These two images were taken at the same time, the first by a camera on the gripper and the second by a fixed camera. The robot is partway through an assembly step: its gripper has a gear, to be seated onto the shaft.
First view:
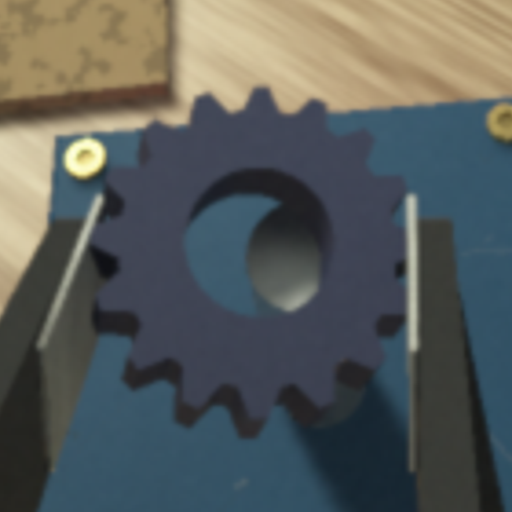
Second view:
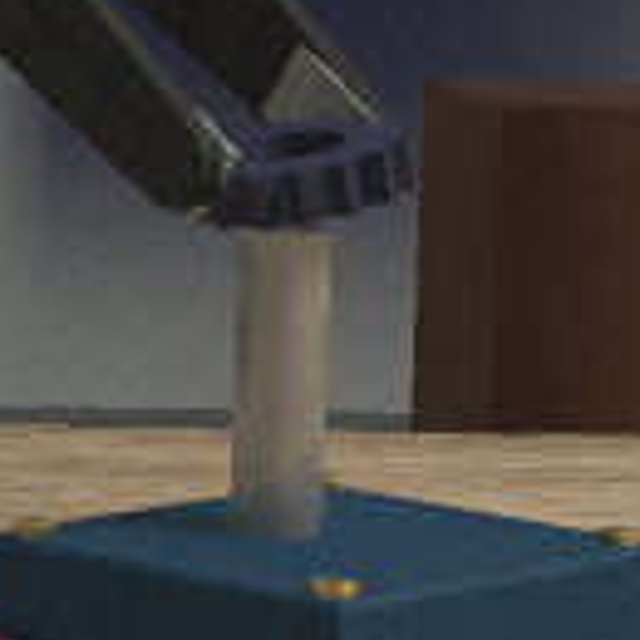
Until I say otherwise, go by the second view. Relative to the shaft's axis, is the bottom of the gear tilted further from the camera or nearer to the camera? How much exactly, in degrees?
Further, 9 degrees
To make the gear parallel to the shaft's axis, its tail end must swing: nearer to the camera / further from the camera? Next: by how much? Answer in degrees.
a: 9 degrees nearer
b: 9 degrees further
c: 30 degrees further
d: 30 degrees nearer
b
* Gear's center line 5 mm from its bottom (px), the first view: [256, 248]
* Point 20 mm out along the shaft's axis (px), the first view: [292, 176]
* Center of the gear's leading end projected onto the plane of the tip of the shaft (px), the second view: [297, 225]
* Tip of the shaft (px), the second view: [285, 229]
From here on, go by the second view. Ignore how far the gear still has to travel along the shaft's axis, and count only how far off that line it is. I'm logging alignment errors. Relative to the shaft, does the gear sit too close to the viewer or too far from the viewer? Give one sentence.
It sits too far from the viewer.
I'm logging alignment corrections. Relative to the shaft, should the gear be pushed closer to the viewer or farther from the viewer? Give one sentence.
It should be pushed closer to the viewer.
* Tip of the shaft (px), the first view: [303, 253]
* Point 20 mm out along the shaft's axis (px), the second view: [290, 90]
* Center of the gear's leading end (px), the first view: [249, 265]
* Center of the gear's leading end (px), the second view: [298, 196]
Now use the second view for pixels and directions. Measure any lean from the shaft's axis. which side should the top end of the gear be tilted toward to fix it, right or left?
right
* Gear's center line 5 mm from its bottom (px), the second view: [293, 163]
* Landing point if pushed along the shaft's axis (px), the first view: [252, 279]
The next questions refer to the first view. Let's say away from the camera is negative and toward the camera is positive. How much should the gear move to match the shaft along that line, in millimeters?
-2 mm
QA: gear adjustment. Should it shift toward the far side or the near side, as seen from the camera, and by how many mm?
Far side, 2 mm
